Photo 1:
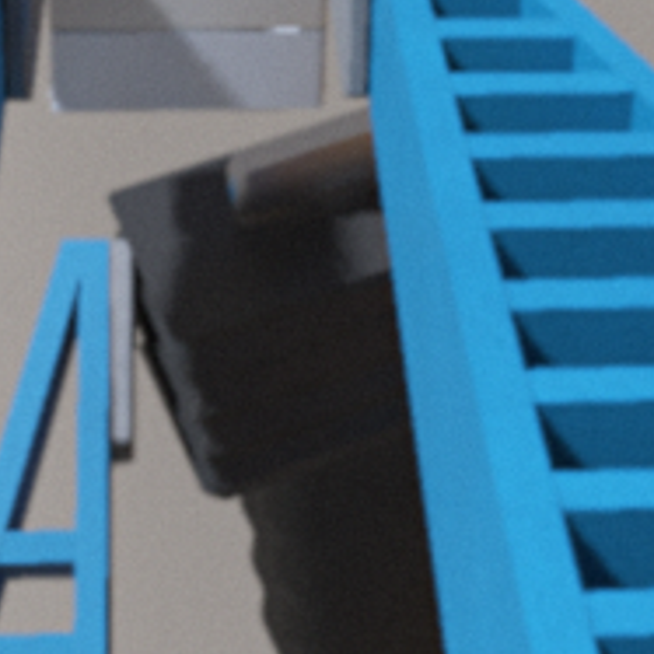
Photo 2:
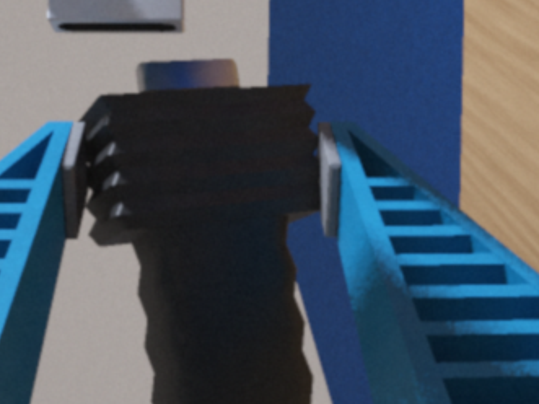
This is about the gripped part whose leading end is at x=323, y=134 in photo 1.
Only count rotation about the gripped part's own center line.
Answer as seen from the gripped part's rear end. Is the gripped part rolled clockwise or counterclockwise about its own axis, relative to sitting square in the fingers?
clockwise

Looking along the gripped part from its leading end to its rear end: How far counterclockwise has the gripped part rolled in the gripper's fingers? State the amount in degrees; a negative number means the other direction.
17.8

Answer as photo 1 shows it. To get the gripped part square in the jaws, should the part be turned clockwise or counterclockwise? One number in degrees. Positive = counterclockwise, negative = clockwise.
-17.8

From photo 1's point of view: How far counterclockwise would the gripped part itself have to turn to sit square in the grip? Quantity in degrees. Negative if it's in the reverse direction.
-17.8
